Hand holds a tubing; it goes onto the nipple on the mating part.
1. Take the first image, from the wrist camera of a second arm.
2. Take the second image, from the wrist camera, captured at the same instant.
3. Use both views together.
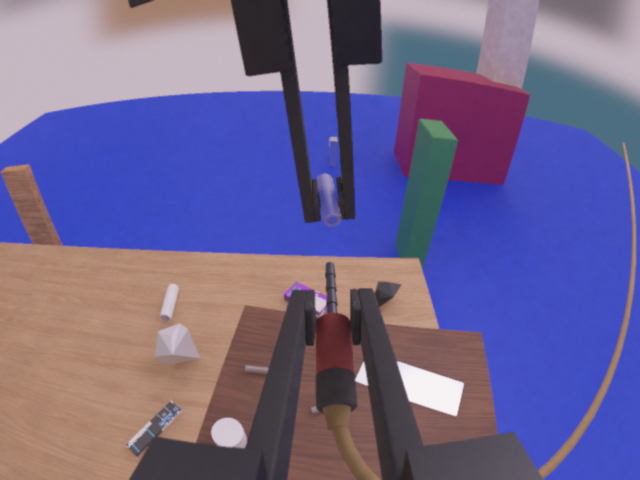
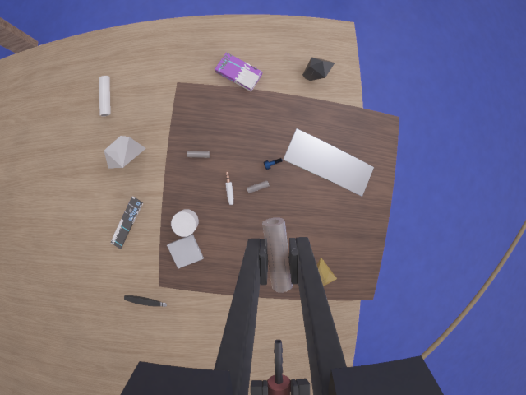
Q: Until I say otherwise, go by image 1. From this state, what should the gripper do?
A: Swing the tubing's tail end 6 degrees right and 7 degrees to the far side, pivoting on its leading end. Shift the tubing 2.2 mm left and 1.0 mm to the near side. Then slide it straight on.
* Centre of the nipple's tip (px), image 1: (329, 264)
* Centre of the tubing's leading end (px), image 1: (332, 220)
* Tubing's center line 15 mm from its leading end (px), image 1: (327, 198)
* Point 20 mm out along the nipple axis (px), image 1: (328, 230)
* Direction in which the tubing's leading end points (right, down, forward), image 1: [0.13, 0.76, -0.64]
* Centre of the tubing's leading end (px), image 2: (282, 287)
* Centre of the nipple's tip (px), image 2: (278, 341)
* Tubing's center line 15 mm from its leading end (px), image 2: (277, 254)
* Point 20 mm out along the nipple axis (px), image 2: (277, 303)
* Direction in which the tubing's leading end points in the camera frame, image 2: [0.14, 0.95, 0.27]
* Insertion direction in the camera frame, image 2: [0.04, 0.99, 0.16]
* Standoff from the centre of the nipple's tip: 27.1 mm
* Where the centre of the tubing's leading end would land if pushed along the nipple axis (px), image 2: (283, 340)
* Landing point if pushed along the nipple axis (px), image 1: (335, 265)
